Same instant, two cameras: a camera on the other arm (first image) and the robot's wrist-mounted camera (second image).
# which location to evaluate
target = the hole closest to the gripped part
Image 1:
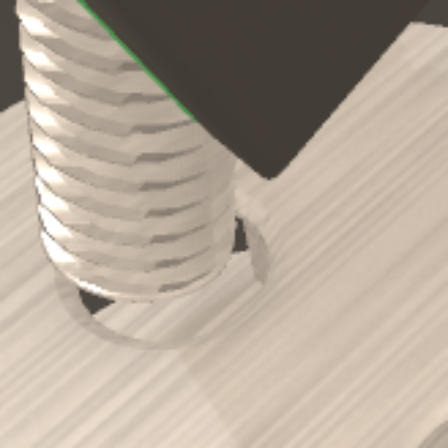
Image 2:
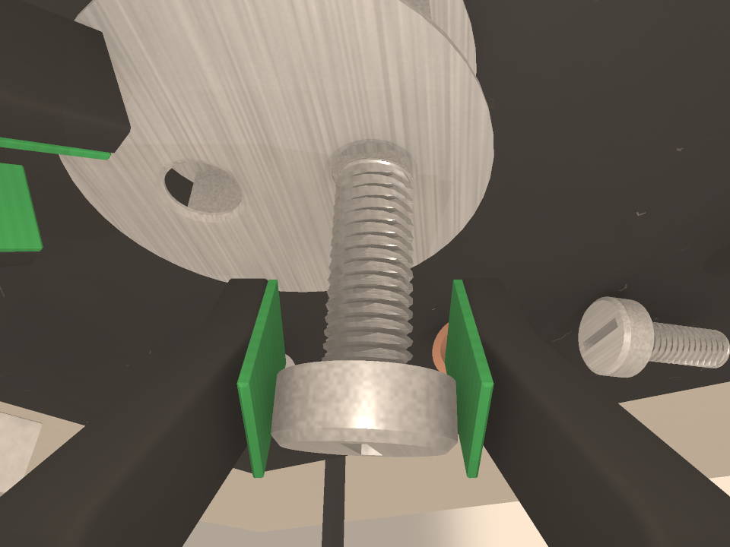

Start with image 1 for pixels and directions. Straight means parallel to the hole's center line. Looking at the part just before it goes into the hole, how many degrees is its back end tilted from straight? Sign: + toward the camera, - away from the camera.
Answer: -2.6°
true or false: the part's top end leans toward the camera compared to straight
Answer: false
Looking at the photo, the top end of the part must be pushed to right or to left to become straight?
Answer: left
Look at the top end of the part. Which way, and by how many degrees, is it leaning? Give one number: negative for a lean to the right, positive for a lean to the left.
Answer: -11.1°
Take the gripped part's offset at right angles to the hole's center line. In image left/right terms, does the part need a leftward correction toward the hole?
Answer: No
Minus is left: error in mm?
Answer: -3 mm
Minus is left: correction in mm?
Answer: 3 mm
